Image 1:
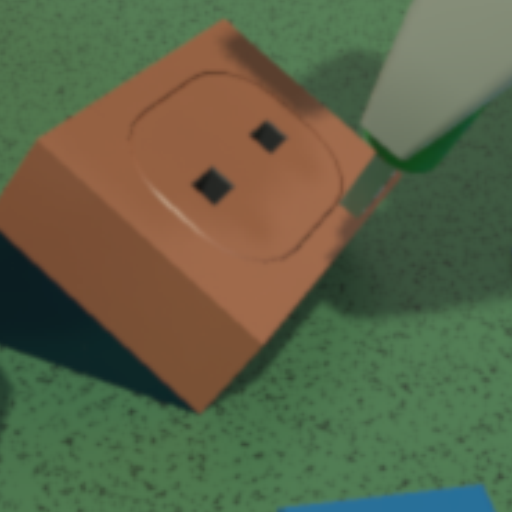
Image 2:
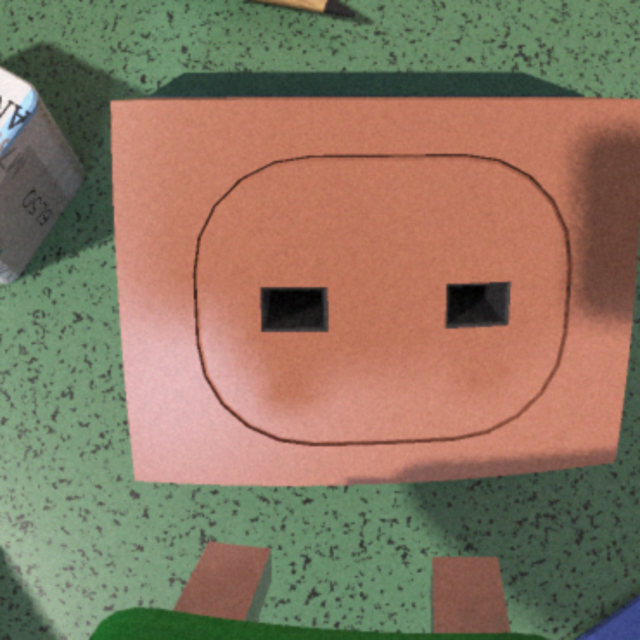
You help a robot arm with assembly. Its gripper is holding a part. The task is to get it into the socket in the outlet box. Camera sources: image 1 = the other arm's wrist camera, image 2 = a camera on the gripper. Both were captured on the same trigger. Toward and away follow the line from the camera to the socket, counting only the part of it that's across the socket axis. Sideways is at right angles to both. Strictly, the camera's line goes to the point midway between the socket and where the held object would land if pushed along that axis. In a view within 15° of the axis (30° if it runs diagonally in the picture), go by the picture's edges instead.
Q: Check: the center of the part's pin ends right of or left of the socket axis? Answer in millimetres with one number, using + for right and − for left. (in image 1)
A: +20.2
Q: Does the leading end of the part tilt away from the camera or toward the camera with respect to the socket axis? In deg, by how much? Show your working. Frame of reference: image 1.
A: If it were straight, the part would be seen about 57° from end-on
It's seen about 49° from end-on
Its rear end leans 57 - 49 = 8° toward the camera, so its leading end points away from the camera
Answer: away, 8°
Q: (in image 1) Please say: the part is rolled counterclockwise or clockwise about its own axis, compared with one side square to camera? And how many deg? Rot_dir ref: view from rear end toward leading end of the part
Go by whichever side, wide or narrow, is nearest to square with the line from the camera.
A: clockwise, 3°
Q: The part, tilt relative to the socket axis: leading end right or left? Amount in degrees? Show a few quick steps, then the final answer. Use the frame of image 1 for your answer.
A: Leading end at (385, 169)
10 mm back along its center line: (413, 132)
If it were straight, that would be at (419, 130)
The difference has a component of 4.2 px left
At about 6.13 px/mm, that's 4.2 / 6.13 = 0.7 mm
Its rear end leans asin(0.7 / 10) = 4° that way, so its leading end points right
Answer: right, 4°
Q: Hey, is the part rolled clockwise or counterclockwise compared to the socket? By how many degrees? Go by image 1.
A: clockwise, 1°
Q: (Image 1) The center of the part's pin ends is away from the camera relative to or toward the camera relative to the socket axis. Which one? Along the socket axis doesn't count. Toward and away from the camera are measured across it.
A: toward
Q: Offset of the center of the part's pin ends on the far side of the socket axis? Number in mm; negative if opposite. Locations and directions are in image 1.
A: -6.6
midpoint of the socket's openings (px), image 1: (242, 159)
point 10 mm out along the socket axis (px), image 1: (270, 124)
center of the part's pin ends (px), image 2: (351, 567)
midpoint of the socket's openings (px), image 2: (387, 308)
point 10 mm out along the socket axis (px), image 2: (397, 336)
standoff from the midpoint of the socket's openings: 22.7 mm
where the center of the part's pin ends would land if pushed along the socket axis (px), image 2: (340, 460)
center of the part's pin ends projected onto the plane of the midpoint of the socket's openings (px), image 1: (314, 249)
